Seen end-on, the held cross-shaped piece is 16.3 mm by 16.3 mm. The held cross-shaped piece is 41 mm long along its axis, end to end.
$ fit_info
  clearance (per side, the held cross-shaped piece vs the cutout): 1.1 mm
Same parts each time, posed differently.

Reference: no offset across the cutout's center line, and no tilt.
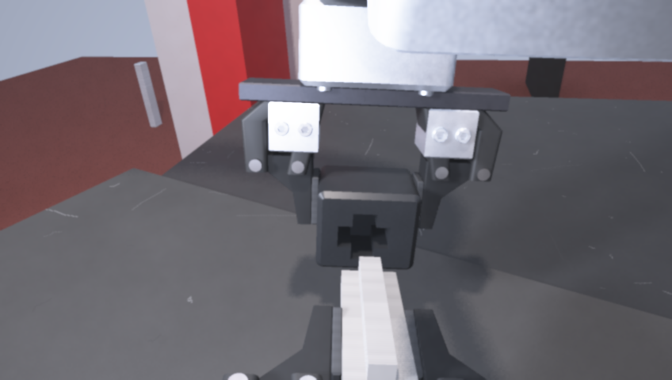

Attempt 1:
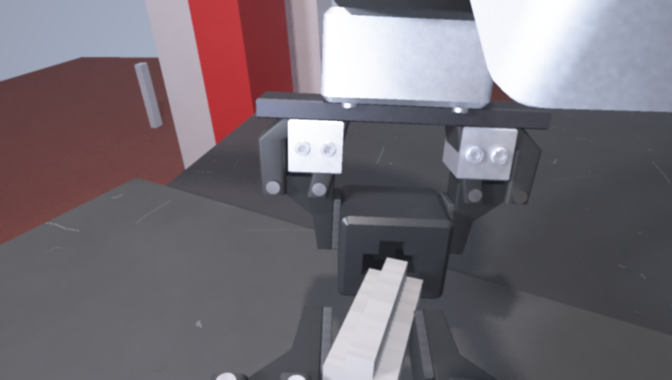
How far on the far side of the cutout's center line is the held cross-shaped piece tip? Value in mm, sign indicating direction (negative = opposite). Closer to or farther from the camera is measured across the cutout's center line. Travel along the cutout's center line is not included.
-2
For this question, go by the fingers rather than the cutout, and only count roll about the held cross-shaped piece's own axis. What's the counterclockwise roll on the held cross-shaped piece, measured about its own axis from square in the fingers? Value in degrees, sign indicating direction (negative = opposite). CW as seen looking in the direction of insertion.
0
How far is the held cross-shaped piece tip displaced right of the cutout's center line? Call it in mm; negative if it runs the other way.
0
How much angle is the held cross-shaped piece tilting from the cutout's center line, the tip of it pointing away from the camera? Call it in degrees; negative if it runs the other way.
5
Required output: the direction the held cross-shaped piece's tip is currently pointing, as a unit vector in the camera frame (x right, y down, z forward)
[0.31, -0.36, 0.88]

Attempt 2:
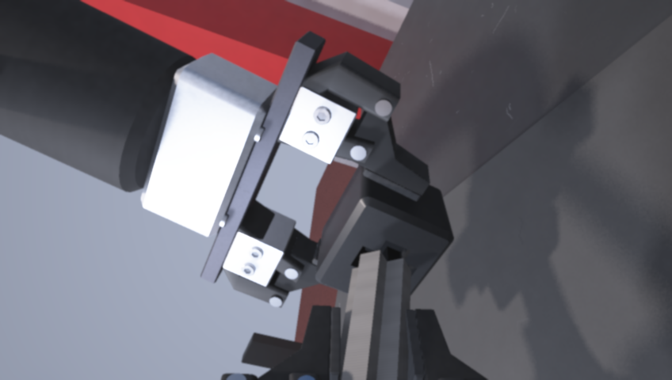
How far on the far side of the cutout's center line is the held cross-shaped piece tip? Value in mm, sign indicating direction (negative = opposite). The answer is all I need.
-2
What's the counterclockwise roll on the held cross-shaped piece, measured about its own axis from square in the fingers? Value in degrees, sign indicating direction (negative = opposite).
29
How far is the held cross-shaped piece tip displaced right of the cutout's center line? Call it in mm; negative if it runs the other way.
-1
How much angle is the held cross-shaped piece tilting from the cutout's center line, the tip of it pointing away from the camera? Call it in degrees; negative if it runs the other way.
-9
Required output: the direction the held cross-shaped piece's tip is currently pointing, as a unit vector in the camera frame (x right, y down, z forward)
[0.15, -0.64, 0.75]
